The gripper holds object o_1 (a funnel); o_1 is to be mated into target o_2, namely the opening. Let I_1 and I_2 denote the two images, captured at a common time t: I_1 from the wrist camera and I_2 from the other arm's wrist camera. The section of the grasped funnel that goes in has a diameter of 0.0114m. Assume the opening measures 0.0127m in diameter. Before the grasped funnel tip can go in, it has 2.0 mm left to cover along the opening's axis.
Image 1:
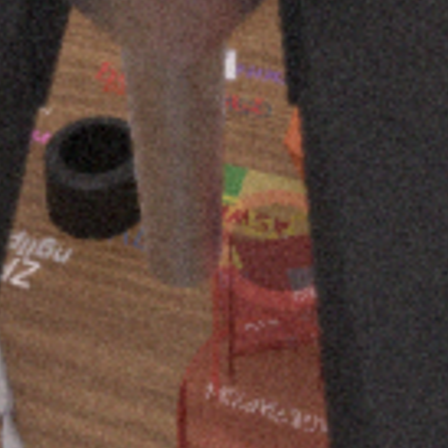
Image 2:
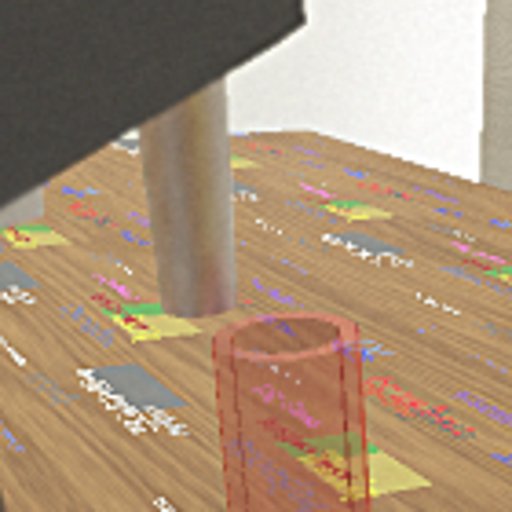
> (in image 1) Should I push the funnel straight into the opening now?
No. Move the funnel 11.7 mm to the right and 3.1 mm further from the camera. Then guide it straight in.
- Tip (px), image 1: (183, 253)
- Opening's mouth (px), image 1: (279, 245)
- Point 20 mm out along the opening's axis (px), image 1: (283, 121)
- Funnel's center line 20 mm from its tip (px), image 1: (177, 126)
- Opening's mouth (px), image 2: (285, 335)
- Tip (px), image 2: (200, 306)
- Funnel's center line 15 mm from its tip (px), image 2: (188, 182)
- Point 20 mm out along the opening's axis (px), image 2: (272, 164)
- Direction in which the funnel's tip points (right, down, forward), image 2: [0.05, 0.96, 0.27]
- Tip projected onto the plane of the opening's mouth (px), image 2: (201, 322)
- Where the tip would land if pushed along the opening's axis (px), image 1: (184, 265)
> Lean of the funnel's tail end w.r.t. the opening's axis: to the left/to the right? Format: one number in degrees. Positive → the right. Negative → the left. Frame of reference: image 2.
-0.6
